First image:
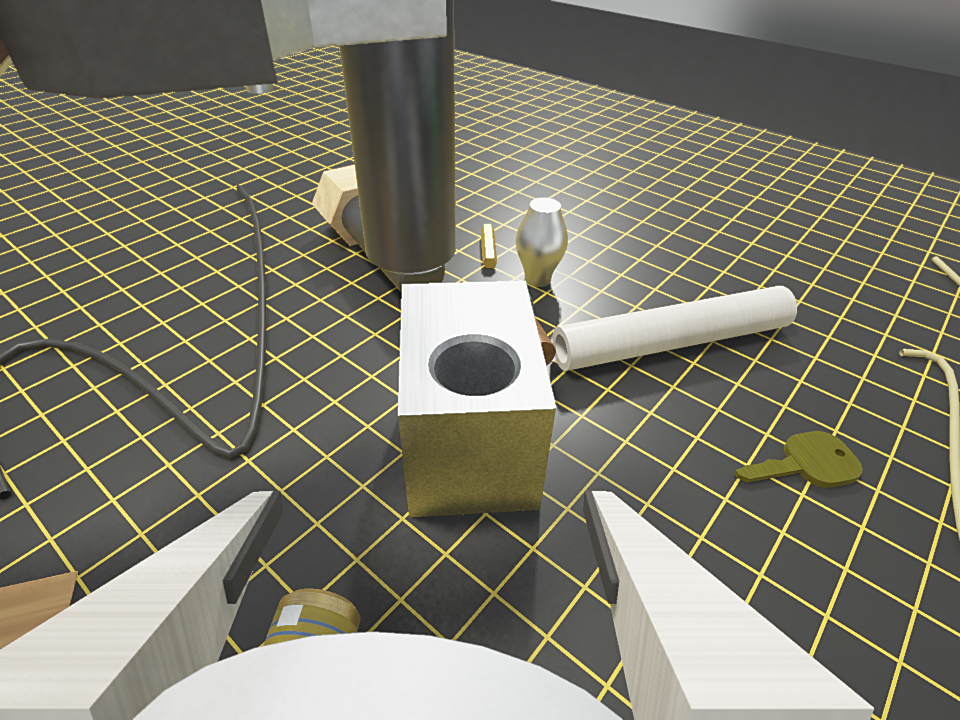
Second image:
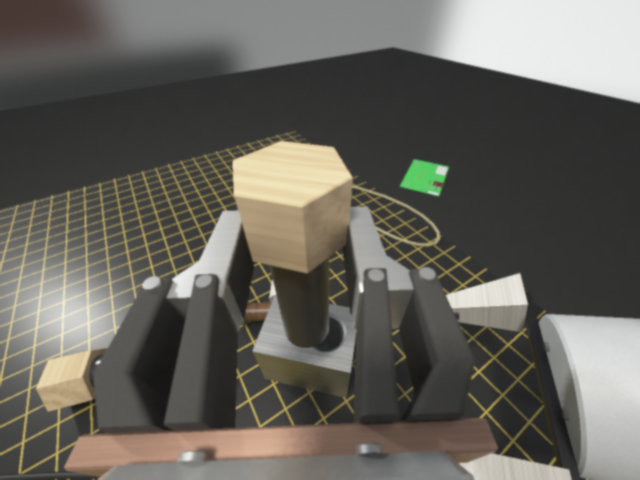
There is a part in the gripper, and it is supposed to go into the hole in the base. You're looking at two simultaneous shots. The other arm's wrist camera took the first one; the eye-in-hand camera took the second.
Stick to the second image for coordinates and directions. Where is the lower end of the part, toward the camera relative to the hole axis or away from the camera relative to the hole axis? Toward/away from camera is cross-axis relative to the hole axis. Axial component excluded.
Toward
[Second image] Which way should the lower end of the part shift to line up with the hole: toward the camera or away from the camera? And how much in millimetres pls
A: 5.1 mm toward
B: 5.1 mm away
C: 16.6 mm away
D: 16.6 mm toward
C
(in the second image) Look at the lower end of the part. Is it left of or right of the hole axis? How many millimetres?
Left, 12.7 mm
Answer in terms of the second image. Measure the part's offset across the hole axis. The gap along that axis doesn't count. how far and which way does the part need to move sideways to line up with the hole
12.7 mm right
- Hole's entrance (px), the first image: (474, 363)
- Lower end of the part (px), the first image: (411, 252)
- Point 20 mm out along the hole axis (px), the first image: (475, 317)
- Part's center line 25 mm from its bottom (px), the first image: (406, 173)
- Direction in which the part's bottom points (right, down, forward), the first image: [-0.02, 0.74, 0.67]
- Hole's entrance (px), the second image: (325, 331)
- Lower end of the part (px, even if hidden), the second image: (306, 327)
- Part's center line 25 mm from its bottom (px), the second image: (304, 305)
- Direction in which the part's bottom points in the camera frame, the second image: [0.01, 0.71, 0.70]
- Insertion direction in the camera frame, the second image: [0.01, 0.71, 0.70]
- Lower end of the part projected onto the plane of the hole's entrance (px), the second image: (309, 354)
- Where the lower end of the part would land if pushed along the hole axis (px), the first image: (418, 350)
